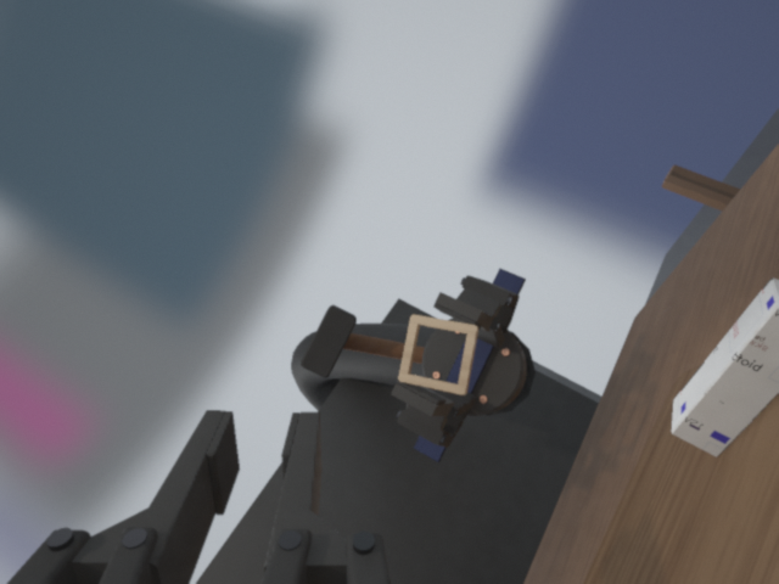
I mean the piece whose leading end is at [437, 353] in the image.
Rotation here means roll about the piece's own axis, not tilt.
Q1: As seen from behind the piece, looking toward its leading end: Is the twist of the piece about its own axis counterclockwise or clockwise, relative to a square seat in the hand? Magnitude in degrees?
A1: 15° clockwise
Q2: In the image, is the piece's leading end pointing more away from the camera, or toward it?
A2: Toward
